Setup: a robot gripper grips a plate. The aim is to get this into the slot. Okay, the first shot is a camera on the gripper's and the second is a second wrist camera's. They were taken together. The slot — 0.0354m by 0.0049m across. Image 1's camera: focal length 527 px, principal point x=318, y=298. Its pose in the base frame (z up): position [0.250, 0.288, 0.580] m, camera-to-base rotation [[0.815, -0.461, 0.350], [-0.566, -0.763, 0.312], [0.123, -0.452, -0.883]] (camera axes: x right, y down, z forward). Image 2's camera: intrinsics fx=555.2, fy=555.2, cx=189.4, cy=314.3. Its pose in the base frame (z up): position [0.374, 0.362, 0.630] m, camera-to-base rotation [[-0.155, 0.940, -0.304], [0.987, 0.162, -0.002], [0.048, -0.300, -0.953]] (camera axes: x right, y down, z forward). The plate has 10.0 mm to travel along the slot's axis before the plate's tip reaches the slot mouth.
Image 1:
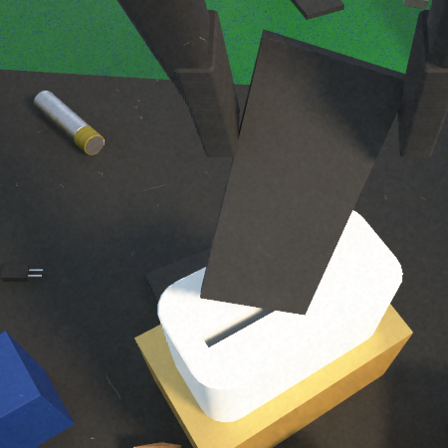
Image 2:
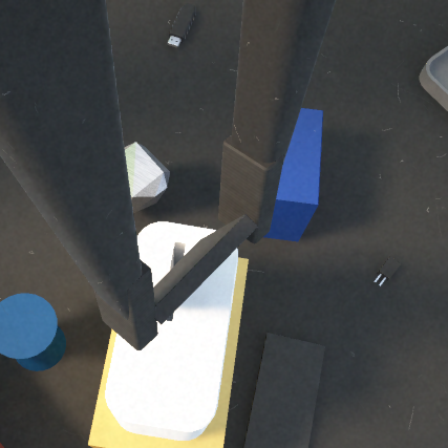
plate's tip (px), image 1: x=253, y=302
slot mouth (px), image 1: x=250, y=317
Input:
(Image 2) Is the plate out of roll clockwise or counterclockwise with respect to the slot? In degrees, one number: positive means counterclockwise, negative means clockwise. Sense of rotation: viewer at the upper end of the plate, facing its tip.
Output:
-34.1
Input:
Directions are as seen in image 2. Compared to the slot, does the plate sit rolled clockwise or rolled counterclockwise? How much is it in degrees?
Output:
clockwise, 34.1°
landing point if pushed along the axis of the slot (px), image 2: x=173, y=283
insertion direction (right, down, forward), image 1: [-0.12, 0.45, 0.88]
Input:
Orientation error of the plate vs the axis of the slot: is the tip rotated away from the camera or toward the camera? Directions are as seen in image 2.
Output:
away
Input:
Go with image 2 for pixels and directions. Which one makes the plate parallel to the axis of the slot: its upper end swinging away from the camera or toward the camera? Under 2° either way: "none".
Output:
away
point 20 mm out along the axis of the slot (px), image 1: x=251, y=290
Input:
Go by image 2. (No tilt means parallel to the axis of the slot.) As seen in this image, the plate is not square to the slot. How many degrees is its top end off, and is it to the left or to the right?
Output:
5.2 degrees, to the right
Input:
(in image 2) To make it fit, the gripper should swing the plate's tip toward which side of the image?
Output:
Right
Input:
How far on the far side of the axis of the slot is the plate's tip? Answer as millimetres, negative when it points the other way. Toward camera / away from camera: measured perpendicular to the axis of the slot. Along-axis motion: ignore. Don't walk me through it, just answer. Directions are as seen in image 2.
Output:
-1
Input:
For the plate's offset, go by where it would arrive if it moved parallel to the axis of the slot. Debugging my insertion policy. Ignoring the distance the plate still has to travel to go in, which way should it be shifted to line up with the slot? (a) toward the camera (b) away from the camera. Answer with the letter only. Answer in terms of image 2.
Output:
b
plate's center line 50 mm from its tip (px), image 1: x=297, y=176
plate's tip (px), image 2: x=173, y=274
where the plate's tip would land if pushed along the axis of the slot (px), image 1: x=253, y=315
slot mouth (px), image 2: x=173, y=280
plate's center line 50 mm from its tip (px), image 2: x=188, y=271
